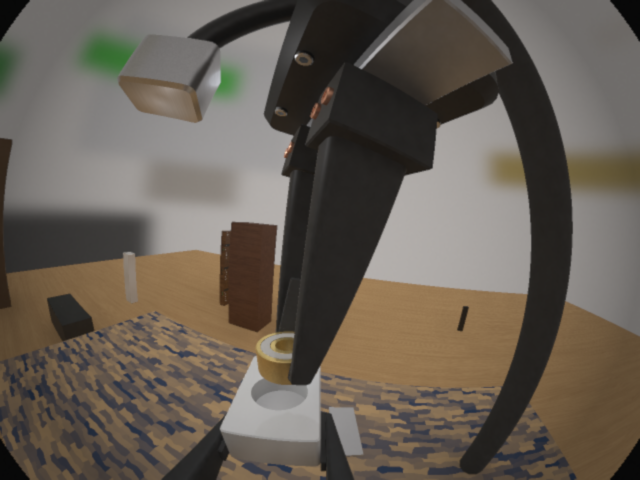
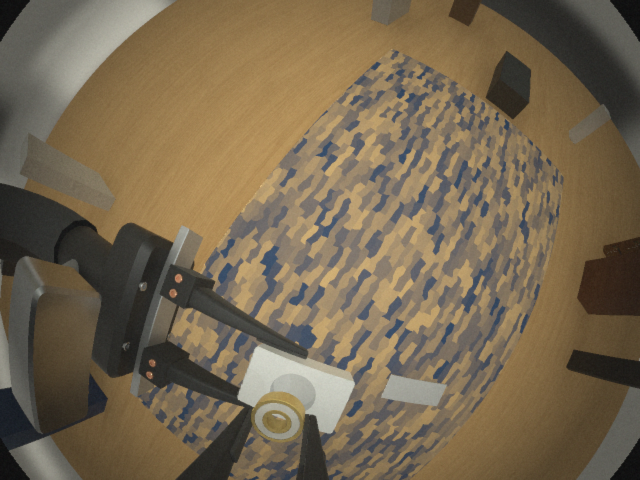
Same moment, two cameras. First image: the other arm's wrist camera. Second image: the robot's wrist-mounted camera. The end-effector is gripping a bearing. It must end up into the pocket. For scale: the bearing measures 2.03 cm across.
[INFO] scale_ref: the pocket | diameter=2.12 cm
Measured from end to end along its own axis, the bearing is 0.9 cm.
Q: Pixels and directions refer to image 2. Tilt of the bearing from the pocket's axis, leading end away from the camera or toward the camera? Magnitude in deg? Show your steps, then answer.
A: Leading end at (280, 412)
10 mm back along its center line: (276, 423)
If it were straight, that would be at (276, 423)
The difference has a component of 0.0 px away from the camera
At about 2.09 px/mm, that's 0.0 / 2.09 = 0.0 mm
Its rear end leans asin(0.0 / 10) = 0° that way
=> 0 degrees
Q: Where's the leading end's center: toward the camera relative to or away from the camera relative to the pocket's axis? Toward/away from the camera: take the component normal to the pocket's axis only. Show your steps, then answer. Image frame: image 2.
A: Image 2: leading end at (280, 412), pocket at (292, 394)
Image 1: leading end at (288, 366), pocket at (279, 391)
Let g be the gap along the axis, d the offset away from image 2's camera, and s the offset to the right in image 2
s ≈ -2.1 mm
In image 2 it looks 9.3 mm out along the axis: 0.4 g + 0.92 d + 0.02 s = 9.3
In image 1 it looks 8.3 mm out along the axis: 0.76 g - 0.11 d + 0.64 s = 8.3
Solving: g = 13.3 mm, d = 4.4 mm
=> away
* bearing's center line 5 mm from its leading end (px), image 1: (287, 354)
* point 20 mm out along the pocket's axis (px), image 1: (275, 347)
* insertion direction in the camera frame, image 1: [0.00, 1.00, 0.07]
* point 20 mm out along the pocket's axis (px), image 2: (286, 413)
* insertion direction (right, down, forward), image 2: [0.01, 0.26, 0.97]
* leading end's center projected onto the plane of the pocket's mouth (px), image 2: (285, 400)
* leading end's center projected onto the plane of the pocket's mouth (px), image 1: (290, 395)
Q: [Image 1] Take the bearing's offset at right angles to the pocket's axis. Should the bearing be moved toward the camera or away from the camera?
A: away from the camera
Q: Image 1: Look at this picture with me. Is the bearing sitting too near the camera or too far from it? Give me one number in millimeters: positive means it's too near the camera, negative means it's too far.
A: +2.7 mm
